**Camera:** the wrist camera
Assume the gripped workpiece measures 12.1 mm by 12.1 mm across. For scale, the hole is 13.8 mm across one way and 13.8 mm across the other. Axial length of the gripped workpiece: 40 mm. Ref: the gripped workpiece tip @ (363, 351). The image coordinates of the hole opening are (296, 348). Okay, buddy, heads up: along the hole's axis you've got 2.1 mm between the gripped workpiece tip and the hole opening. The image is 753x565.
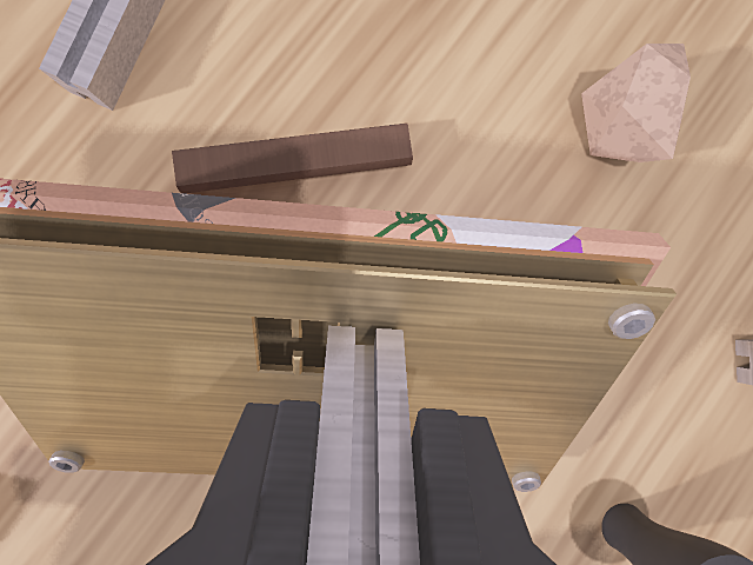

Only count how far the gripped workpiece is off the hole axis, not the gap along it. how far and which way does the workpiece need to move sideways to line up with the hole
11 mm left
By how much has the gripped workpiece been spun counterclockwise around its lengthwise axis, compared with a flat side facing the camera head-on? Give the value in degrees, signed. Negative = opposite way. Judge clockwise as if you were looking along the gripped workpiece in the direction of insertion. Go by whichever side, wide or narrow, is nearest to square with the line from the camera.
-4.0
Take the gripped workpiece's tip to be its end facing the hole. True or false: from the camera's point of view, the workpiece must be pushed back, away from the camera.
True
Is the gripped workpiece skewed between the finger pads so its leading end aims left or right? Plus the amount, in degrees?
Left, 1.0°
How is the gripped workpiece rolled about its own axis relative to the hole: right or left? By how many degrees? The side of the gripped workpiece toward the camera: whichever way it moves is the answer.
0.0°
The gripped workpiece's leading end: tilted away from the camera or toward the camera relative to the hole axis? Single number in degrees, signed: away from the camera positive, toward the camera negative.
-2.2
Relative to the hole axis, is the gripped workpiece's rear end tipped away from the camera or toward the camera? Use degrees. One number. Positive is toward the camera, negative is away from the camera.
-2.2
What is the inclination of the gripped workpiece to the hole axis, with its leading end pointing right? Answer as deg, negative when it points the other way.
-0.6
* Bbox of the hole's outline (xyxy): [254, 319, 337, 375]
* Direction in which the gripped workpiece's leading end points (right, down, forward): [-0.01, -0.67, 0.74]
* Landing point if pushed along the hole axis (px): (363, 342)
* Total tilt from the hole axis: 2.3°
